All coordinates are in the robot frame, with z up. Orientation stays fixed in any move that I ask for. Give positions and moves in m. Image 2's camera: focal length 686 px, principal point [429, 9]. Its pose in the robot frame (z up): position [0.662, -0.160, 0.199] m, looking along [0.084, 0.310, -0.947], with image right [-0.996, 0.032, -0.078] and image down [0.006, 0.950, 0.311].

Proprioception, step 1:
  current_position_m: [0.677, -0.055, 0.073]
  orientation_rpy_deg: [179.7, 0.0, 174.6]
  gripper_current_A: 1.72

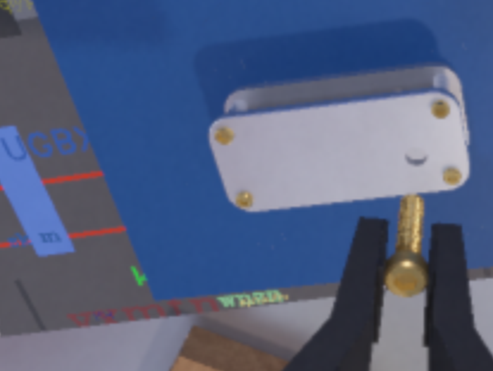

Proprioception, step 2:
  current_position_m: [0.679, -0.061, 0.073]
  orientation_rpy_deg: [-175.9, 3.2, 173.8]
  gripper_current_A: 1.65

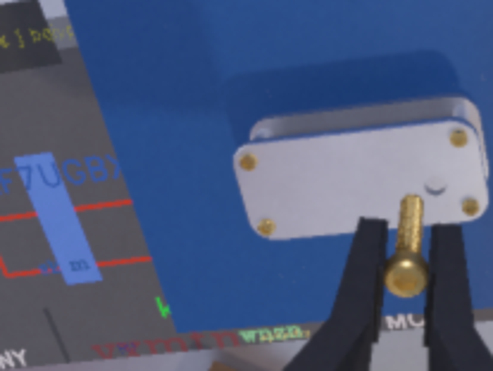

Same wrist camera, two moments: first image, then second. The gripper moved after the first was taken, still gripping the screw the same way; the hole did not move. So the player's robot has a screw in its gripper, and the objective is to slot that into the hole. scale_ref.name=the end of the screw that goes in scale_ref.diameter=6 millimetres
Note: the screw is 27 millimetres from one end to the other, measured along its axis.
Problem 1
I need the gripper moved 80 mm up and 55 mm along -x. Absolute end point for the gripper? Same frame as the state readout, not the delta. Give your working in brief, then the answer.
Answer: Now at [0.679, -0.061, 0.073]
Move by [-0.055, 0.000, 0.080]
x: 0.679 - 0.055 = 0.624
y: -0.061 + 0.000 = -0.061
z: 0.073 + 0.080 = 0.153
=> [0.624, -0.061, 0.153]
